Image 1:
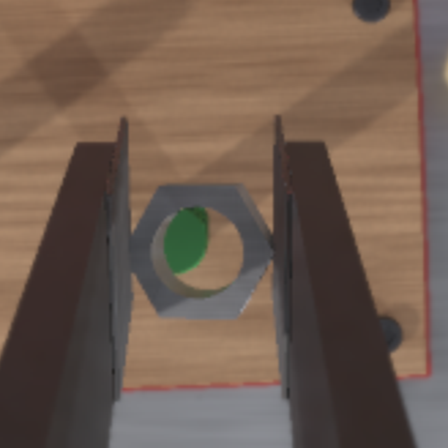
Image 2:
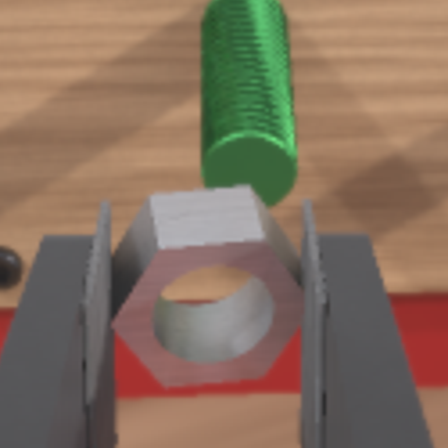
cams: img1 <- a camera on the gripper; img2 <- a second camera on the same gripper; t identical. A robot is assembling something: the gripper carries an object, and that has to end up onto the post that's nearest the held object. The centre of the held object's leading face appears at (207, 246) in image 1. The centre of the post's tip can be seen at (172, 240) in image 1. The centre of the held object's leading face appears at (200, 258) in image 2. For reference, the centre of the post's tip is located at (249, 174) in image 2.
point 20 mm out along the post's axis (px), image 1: (165, 259)
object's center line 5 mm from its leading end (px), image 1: (199, 251)
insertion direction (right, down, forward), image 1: [0.03, -0.06, 1.00]
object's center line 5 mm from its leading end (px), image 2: (209, 299)
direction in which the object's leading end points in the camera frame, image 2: [-0.11, -0.62, 0.77]
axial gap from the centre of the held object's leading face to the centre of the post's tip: 10 mm
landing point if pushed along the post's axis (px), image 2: (201, 178)
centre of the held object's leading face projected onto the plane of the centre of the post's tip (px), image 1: (207, 237)

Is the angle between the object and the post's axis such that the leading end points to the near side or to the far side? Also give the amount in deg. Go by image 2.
0°

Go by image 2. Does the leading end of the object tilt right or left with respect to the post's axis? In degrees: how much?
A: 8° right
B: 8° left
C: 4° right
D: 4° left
B

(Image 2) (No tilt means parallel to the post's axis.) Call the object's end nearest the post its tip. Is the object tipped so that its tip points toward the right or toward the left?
Its tip points toward the left.

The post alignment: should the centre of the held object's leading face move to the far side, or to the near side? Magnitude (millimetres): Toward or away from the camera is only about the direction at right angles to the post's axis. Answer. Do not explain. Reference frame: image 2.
0 mm

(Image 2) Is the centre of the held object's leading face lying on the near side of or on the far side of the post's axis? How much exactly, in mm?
0 mm

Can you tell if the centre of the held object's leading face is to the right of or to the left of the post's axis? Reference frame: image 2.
left
